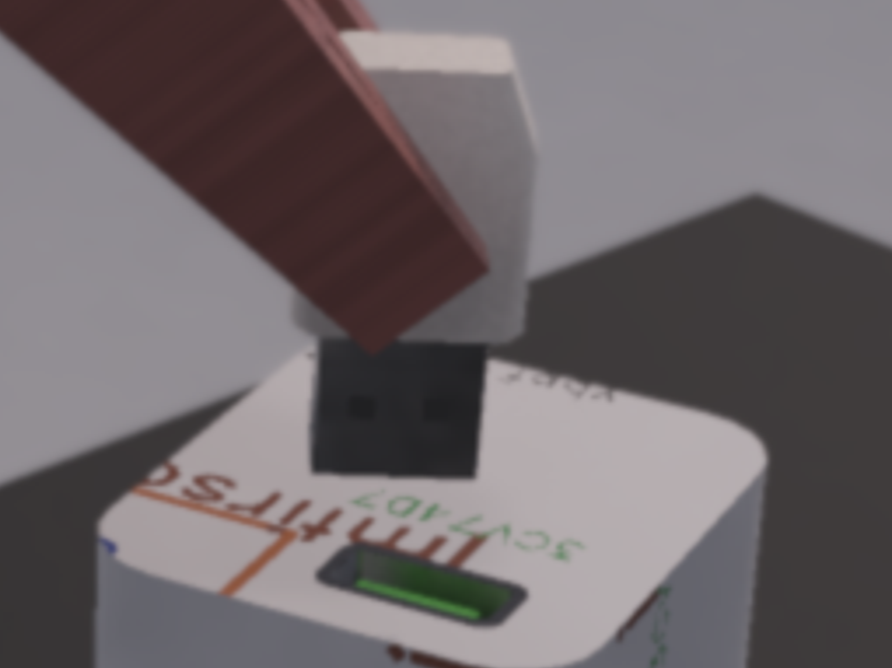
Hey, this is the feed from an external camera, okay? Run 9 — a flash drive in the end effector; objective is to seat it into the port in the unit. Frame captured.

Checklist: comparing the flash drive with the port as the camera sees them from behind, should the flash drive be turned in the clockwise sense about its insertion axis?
Yes
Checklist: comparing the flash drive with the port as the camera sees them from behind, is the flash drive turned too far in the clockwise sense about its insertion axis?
No
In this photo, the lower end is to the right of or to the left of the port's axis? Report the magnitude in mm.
Left, 2.7 mm
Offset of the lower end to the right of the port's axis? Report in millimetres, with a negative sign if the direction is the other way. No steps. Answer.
-2.7
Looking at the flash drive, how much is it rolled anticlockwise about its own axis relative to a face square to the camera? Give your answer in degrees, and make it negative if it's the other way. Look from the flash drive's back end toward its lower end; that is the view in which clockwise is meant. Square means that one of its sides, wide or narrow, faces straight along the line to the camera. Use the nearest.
6
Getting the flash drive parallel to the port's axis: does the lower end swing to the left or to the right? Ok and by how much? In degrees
Right, 1 degree
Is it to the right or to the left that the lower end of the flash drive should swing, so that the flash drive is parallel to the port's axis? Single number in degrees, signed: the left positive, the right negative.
-1
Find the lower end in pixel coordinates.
[391, 465]
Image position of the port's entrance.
[421, 585]
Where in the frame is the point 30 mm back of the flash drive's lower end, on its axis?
[423, 77]
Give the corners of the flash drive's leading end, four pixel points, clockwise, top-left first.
[306, 447], [472, 453], [477, 483], [309, 477]
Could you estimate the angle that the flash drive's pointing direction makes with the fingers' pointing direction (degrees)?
41 degrees
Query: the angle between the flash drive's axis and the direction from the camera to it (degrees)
62 degrees
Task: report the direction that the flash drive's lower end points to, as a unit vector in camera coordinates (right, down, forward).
[-0.06, 0.90, 0.43]
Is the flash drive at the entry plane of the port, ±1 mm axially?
No
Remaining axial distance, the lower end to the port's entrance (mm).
9.7 mm
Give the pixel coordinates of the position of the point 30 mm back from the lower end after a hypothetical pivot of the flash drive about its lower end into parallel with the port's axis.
[414, 74]
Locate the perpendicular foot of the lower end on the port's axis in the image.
[428, 466]
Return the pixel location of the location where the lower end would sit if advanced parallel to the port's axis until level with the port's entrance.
[384, 584]
